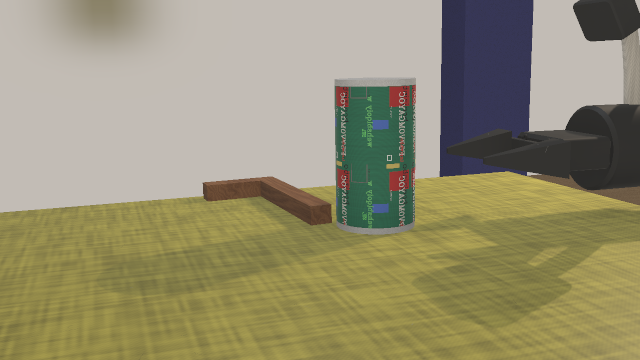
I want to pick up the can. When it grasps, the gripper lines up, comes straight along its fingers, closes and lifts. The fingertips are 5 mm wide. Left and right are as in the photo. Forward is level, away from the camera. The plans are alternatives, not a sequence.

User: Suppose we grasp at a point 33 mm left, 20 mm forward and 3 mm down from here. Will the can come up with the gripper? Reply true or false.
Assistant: false

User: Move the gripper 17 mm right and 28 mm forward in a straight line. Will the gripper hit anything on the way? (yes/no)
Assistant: no
